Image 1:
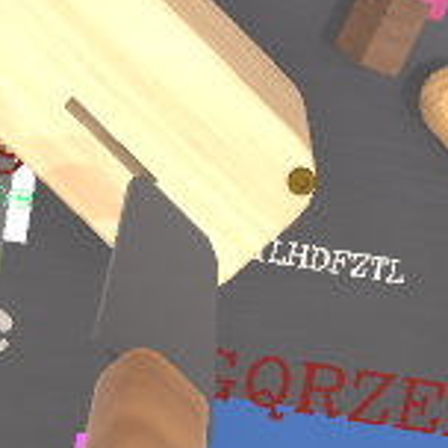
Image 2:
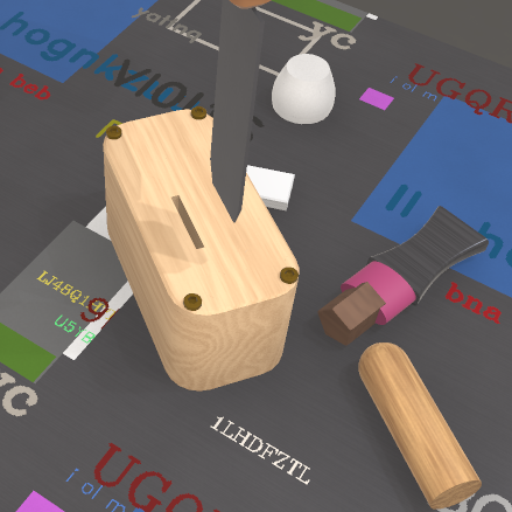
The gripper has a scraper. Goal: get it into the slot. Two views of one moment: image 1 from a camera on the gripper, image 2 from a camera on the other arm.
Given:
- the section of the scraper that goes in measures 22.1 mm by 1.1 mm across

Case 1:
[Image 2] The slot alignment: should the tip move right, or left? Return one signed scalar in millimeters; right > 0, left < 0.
-11
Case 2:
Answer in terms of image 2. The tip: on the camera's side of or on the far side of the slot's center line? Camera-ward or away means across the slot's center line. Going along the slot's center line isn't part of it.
camera's side
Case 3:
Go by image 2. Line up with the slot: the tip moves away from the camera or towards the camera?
away
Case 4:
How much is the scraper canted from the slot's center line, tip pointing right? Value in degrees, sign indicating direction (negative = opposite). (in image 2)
0
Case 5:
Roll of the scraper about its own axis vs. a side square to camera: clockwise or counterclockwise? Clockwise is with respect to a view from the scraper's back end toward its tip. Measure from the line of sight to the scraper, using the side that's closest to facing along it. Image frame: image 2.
counterclockwise
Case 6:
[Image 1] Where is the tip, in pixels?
(175, 206)
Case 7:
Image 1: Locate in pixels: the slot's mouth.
(111, 143)
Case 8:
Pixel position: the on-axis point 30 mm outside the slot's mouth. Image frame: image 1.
(96, 194)
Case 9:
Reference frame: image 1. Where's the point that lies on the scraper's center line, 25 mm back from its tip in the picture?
(169, 258)
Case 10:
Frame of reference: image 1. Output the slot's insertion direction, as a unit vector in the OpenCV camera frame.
[-0.03, -0.22, 0.97]
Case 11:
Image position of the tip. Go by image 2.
(223, 202)
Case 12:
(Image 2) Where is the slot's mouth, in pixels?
(187, 221)
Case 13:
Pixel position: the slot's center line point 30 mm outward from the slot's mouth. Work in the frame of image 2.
(191, 154)
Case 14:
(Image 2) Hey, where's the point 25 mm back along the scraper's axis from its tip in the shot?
(229, 140)
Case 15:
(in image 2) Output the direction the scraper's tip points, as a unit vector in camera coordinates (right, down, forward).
[0.00, 0.61, 0.79]
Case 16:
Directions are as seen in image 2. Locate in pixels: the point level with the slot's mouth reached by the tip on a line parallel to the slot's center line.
(219, 247)
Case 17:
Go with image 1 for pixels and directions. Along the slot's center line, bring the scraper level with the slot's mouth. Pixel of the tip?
(180, 170)
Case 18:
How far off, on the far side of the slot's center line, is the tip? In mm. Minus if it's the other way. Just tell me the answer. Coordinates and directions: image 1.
3
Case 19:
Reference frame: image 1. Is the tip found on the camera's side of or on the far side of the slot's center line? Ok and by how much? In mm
3 mm to the far side
